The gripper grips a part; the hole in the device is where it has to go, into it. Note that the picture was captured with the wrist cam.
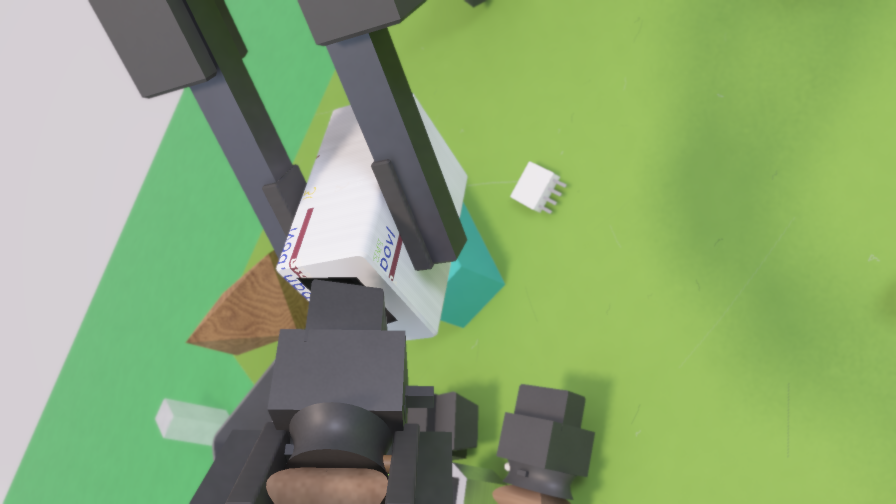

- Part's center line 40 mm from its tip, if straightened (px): [309, 467]
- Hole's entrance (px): [351, 303]
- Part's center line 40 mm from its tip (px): [338, 470]
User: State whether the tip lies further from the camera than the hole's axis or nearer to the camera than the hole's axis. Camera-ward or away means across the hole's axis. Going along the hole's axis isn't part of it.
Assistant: Nearer
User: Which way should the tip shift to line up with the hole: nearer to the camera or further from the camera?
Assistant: Further
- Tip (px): [353, 310]
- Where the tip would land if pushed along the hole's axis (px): [360, 283]
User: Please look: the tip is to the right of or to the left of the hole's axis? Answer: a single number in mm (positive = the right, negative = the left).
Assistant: 1
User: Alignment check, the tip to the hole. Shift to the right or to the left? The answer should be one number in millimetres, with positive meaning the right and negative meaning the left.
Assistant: -1
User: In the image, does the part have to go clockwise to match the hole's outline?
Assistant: No.
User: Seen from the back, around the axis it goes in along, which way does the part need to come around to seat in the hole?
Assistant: Counterclockwise
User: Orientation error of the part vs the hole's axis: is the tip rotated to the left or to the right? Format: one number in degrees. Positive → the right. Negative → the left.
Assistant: -8.6
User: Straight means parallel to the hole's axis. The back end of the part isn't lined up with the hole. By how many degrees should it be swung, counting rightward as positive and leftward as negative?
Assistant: -8.6°
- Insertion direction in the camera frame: [0.16, -0.80, 0.58]
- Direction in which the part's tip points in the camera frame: [0.01, -0.81, 0.58]
